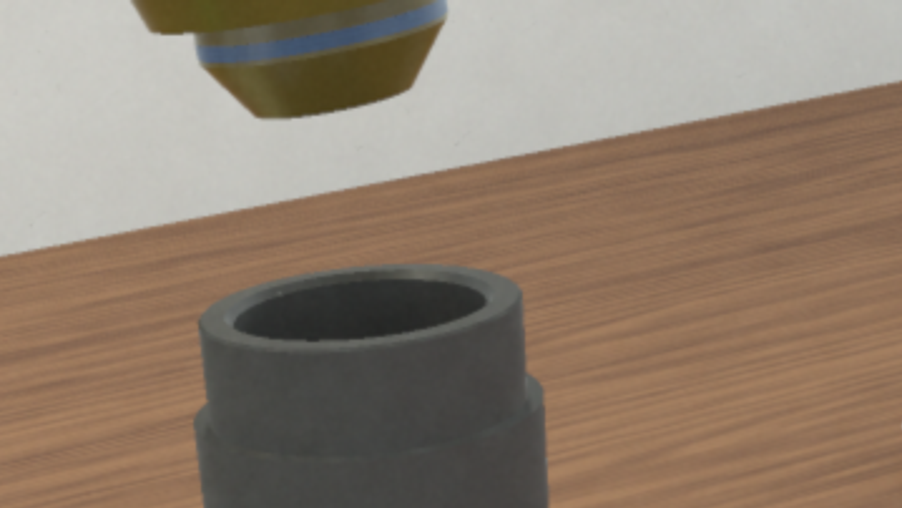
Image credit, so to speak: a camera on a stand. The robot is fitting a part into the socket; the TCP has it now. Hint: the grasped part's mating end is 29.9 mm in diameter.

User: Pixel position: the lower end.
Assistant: (333, 99)
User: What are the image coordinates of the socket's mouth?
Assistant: (358, 303)
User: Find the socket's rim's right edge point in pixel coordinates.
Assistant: (485, 291)
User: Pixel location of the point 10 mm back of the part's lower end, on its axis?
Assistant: (318, 13)
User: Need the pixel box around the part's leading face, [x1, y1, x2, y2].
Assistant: [253, 80, 412, 119]
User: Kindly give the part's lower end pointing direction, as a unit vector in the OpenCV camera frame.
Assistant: [0.18, 0.89, 0.41]
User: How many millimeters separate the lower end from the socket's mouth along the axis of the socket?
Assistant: 24 mm
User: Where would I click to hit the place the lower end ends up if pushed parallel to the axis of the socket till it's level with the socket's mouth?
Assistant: (350, 298)
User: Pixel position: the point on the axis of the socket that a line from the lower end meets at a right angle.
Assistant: (341, 103)
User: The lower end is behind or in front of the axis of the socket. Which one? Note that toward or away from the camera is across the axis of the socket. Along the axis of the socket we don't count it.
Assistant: behind
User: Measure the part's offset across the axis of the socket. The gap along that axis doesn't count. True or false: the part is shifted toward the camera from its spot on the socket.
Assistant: False
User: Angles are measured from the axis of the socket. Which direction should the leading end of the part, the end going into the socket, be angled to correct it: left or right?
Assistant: left
